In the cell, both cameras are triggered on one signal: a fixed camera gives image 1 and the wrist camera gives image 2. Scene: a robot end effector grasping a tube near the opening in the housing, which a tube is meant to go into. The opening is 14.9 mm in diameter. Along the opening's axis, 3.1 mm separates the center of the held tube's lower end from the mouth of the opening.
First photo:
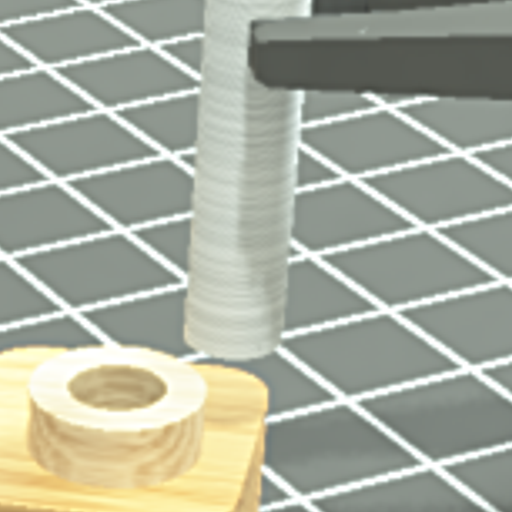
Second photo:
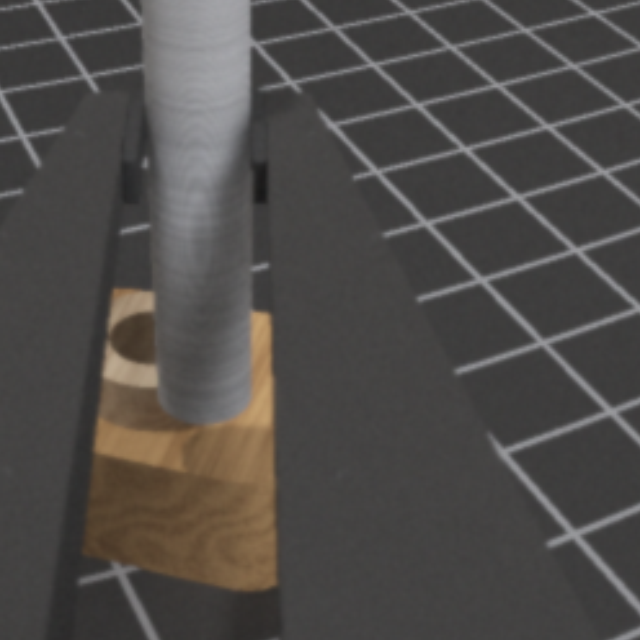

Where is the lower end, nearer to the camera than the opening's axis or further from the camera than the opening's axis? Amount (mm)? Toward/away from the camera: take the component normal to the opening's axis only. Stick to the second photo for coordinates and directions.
nearer, 19 mm
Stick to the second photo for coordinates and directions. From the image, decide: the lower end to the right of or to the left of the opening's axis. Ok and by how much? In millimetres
right, 8 mm
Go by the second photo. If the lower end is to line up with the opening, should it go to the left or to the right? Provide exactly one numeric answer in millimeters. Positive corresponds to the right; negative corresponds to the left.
-8
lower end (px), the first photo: x=233, y=337
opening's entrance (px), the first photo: x=117, y=387
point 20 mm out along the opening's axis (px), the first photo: x=123, y=267
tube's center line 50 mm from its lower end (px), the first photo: x=255, y=26
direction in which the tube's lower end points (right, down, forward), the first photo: [0.06, 0.85, 0.53]
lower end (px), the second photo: x=204, y=394
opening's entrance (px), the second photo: x=153, y=337
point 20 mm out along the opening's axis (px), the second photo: x=148, y=240
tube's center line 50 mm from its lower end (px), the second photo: x=198, y=121
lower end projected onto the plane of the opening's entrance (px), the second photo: x=205, y=408
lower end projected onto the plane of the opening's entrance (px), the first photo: x=231, y=355
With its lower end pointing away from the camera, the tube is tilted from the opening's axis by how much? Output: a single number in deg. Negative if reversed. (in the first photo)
0
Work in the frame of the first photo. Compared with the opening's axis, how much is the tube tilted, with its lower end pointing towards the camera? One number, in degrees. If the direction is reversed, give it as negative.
0
